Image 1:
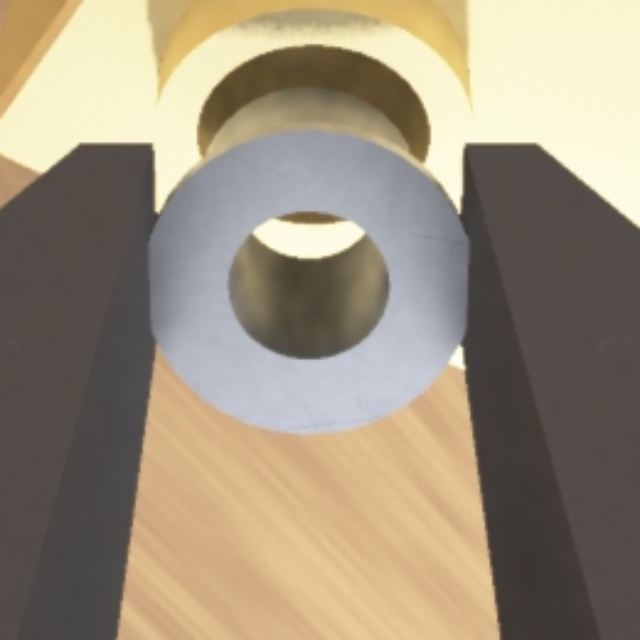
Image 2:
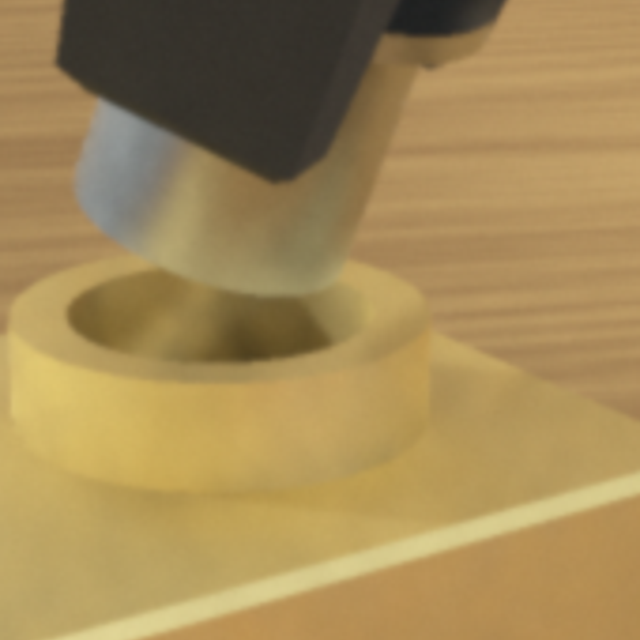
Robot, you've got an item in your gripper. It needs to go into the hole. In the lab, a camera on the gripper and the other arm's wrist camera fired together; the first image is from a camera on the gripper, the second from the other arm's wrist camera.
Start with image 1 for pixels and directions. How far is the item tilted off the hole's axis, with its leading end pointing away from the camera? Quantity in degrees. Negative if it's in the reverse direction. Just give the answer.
20

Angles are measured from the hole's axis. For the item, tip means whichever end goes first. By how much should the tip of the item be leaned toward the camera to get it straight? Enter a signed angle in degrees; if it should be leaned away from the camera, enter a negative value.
20°

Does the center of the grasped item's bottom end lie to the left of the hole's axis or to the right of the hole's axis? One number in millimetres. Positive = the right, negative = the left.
-0.4

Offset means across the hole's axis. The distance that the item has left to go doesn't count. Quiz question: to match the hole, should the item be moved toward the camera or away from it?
Toward it

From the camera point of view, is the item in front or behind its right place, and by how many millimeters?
Behind, 0.9 mm
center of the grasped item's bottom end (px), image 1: (308, 191)
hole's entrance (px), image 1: (313, 138)
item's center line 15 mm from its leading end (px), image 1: (308, 255)
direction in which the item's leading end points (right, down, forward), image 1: [0.00, -0.37, 0.93]
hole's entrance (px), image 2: (219, 311)
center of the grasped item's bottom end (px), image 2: (209, 220)
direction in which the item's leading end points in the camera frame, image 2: [-0.31, 0.81, 0.51]
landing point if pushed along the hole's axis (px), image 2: (210, 308)
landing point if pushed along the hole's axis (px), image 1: (309, 145)
